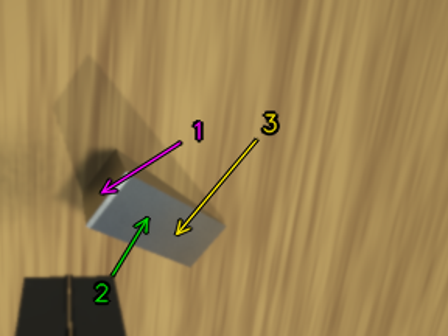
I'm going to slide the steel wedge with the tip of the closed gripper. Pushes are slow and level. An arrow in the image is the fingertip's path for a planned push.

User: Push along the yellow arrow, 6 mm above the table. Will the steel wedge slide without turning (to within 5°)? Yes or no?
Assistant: No
